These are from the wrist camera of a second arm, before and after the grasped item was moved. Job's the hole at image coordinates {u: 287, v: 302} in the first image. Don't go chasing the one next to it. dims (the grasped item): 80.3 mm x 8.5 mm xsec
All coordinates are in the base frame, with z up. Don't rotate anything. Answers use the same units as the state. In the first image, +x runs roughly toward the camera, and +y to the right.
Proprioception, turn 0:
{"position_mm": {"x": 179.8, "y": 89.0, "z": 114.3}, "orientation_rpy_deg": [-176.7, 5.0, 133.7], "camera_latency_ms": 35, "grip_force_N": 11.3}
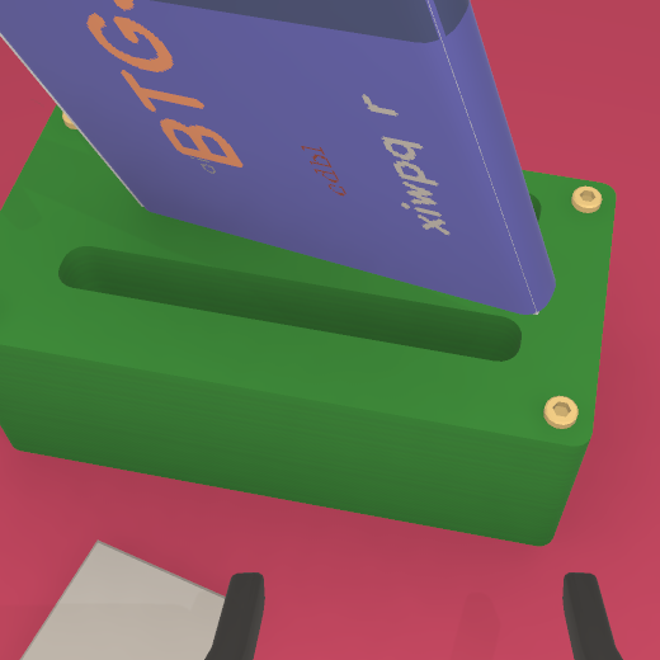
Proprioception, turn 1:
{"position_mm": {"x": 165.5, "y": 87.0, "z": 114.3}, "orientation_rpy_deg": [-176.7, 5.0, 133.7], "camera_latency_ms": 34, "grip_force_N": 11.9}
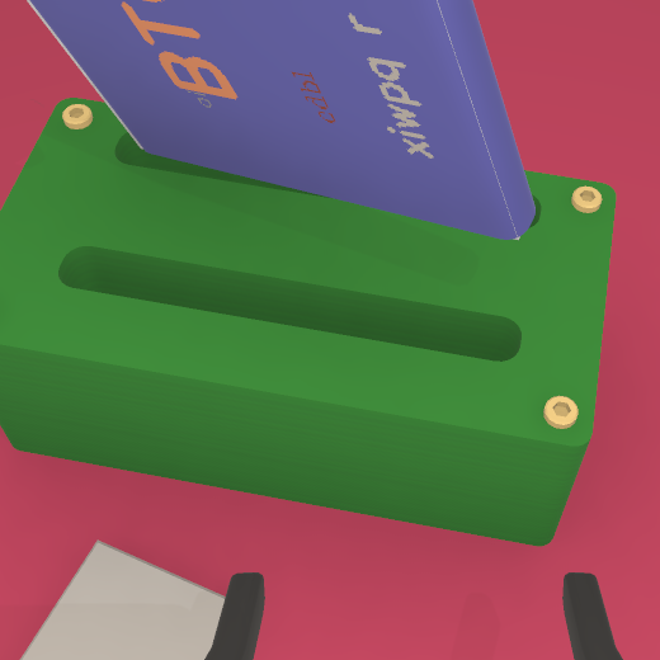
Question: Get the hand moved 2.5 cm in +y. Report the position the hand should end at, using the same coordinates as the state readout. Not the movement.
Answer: {"x": 165.5, "y": 112.0, "z": 114.3}
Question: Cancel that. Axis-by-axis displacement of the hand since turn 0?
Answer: {"x": -14.3, "y": -2.0, "z": 0.0}
